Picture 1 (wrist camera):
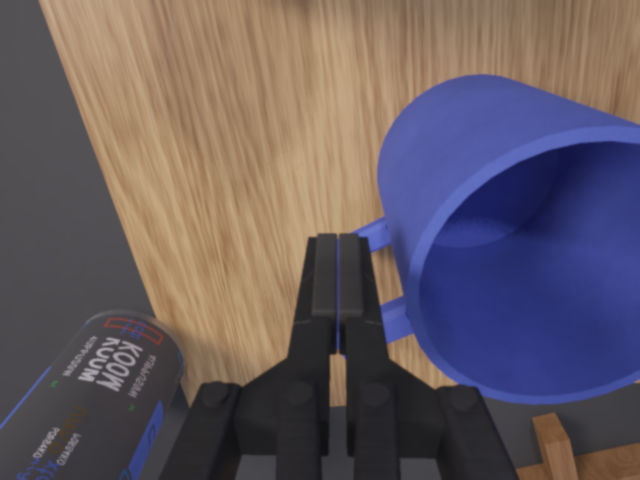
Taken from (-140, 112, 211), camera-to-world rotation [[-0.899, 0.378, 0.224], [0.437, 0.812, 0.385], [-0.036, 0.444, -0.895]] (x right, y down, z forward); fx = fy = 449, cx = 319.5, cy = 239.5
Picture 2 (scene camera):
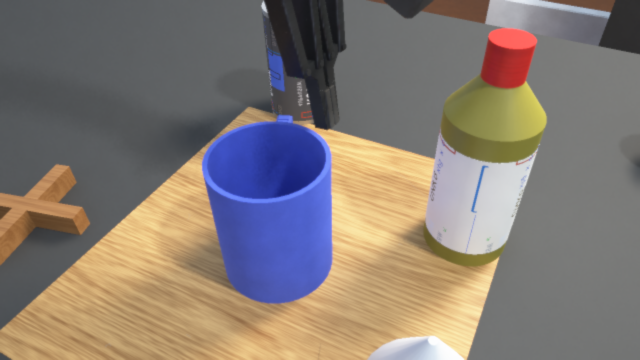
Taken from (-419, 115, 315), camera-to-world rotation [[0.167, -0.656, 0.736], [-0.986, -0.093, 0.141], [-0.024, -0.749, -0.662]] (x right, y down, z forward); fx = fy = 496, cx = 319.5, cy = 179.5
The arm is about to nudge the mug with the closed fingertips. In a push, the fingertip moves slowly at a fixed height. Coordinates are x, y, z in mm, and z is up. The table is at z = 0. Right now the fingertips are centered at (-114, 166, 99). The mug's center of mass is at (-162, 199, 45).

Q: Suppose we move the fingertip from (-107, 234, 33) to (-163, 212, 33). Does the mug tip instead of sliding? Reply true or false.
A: false
